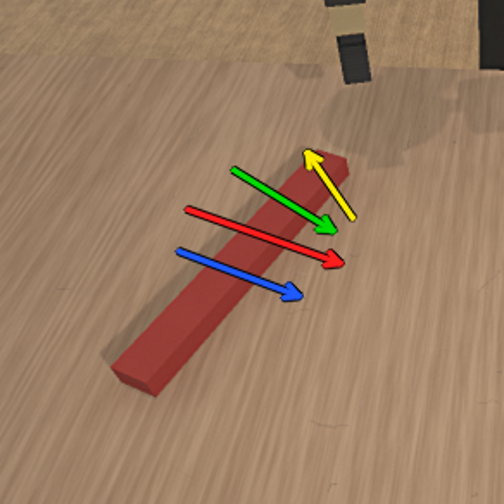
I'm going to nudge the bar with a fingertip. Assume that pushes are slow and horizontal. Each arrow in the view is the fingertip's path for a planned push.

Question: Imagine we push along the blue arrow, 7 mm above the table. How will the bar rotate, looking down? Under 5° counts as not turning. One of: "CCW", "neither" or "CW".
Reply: CCW
